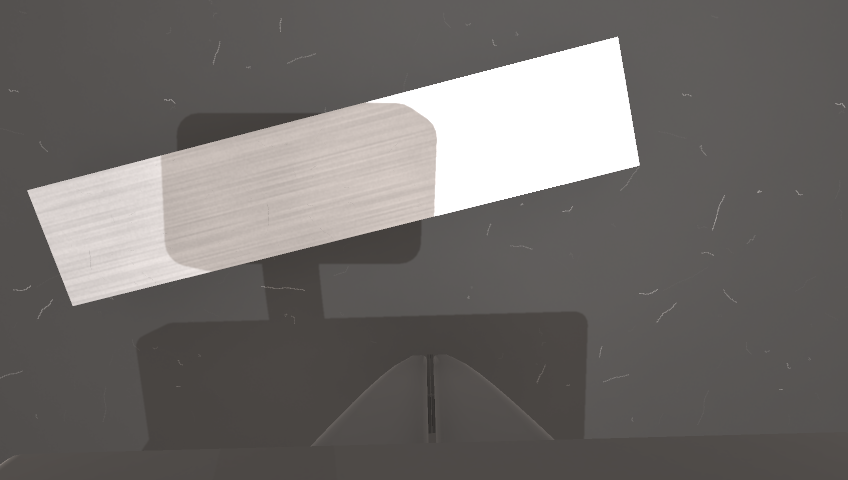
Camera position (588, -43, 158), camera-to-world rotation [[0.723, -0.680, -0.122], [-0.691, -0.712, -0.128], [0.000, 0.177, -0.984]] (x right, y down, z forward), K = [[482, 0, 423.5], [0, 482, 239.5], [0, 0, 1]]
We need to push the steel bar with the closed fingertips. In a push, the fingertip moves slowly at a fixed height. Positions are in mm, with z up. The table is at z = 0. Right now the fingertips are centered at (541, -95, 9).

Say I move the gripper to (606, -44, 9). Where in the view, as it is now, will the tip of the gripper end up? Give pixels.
(467, 114)

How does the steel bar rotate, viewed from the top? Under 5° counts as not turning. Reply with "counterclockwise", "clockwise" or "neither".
counterclockwise

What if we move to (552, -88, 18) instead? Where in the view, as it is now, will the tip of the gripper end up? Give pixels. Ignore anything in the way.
(438, 343)

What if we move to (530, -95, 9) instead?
(406, 392)
